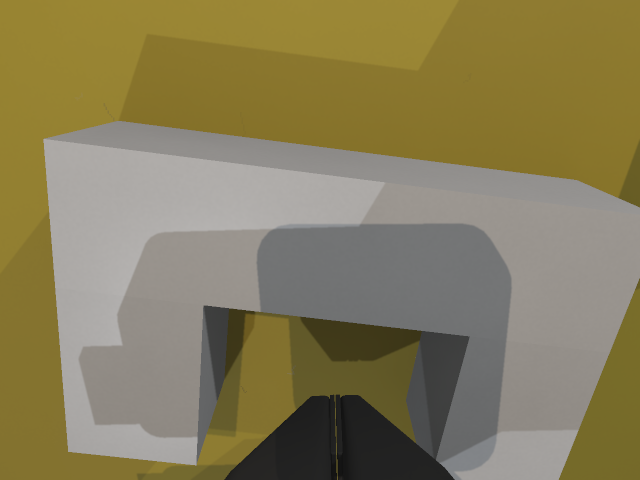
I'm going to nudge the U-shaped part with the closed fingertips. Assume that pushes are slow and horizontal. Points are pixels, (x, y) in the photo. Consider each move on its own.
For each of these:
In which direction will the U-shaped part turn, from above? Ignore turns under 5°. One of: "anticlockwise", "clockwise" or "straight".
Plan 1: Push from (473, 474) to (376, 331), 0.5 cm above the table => anticlockwise
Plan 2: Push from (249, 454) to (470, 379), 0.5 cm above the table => anticlockwise
